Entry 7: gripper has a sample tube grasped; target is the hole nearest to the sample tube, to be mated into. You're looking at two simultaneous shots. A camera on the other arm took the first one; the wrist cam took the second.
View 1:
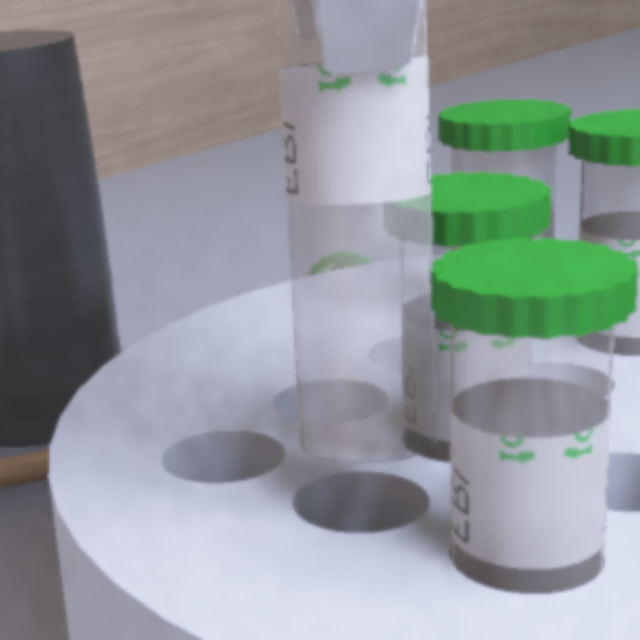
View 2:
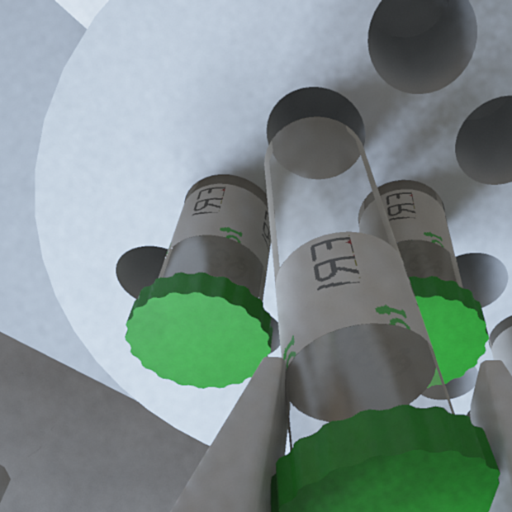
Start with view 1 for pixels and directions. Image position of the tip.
[368, 444]
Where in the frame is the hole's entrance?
[360, 501]
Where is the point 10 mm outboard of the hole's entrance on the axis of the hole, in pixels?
[359, 458]
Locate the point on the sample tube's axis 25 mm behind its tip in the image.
[363, 328]
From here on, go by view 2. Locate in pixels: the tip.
[315, 163]
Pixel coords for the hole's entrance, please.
[316, 135]
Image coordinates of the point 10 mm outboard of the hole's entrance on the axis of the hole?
[315, 152]
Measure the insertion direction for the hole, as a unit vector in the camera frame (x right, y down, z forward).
[-0.05, -0.70, 0.71]
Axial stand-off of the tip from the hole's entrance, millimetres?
13 mm
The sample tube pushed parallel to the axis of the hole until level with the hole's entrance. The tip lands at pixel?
[316, 142]
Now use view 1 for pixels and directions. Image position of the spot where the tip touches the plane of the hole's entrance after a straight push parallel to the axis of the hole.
[369, 500]
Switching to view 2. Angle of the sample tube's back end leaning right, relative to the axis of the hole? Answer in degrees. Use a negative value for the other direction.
7.6
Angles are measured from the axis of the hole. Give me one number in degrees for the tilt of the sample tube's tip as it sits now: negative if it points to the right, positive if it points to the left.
+7.6°
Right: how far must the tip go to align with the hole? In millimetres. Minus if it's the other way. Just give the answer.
0
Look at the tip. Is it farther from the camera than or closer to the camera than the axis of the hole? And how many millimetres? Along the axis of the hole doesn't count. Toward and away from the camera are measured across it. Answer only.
2 mm farther
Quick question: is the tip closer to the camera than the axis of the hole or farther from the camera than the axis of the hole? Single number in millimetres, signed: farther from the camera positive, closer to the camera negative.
2
